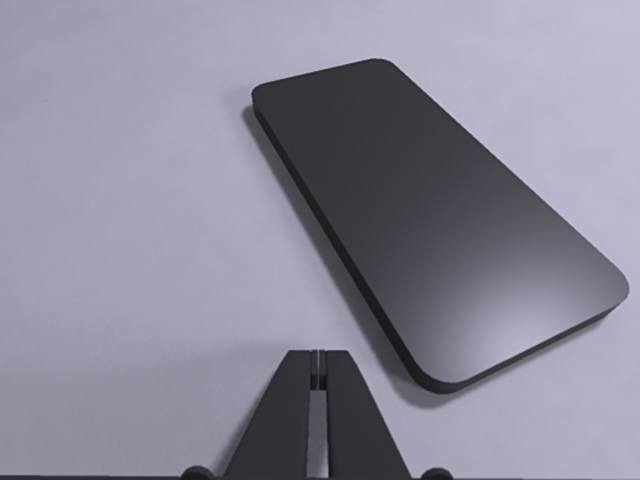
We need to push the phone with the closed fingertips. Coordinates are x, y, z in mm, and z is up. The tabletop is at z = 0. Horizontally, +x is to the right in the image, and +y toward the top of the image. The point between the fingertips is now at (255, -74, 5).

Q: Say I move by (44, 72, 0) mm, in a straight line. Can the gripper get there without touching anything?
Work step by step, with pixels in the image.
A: Path of the gripper's tip: (318, 356) to (426, 187)
Height above the table: 5 mm to 5 mm
After 19 mm, a finger hits the phone at (377, 303).
Answer: No.

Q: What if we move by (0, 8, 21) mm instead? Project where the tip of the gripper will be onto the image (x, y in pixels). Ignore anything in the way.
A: (318, 298)

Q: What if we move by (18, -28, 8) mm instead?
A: (391, 453)

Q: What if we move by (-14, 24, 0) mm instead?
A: (275, 288)
